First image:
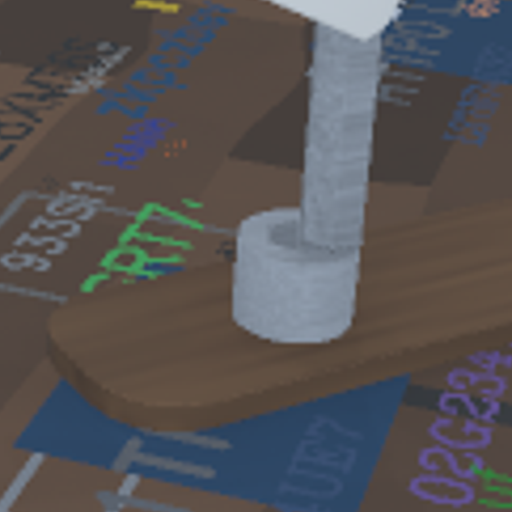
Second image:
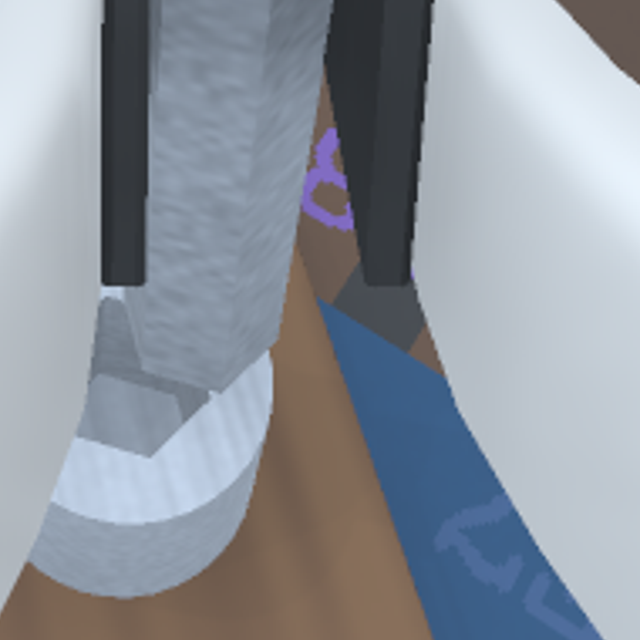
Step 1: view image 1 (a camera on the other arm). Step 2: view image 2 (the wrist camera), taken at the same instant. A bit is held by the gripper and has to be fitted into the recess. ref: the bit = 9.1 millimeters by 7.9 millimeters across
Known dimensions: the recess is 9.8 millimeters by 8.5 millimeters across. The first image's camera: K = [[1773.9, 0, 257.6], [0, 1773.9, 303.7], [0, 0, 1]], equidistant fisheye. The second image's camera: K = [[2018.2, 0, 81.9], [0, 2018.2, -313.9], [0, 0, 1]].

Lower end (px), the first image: (329, 238)
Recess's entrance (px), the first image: (299, 236)
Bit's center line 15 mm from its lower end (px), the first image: (339, 133)
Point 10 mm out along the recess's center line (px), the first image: (306, 168)
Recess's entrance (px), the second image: (127, 374)
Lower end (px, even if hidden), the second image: (199, 321)
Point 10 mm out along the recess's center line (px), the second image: (135, 296)
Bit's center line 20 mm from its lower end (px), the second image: (216, 149)
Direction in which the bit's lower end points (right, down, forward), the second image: [0.00, 0.66, 0.75]
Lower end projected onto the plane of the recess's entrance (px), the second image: (197, 332)
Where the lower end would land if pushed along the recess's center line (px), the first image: (328, 248)
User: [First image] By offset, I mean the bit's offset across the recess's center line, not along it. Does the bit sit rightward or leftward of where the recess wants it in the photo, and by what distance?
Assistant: Rightward, 4.0 mm
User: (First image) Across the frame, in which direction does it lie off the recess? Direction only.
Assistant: right
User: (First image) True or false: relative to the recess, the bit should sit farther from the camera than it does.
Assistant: True
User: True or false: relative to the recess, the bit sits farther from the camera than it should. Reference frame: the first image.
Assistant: False
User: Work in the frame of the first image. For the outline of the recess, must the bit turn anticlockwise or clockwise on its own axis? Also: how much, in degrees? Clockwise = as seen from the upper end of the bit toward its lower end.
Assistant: Anticlockwise, 1°
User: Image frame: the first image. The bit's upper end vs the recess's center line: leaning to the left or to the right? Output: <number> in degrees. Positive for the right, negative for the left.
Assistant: -1
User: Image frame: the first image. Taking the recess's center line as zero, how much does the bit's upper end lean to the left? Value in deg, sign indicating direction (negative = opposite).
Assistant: +1
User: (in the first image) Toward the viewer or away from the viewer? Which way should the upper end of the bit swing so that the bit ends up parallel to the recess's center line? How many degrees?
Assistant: Toward, 1°
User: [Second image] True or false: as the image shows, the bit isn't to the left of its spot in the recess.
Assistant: True
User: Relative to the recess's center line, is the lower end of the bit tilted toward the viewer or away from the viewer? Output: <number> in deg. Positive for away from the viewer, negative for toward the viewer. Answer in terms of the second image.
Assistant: +1
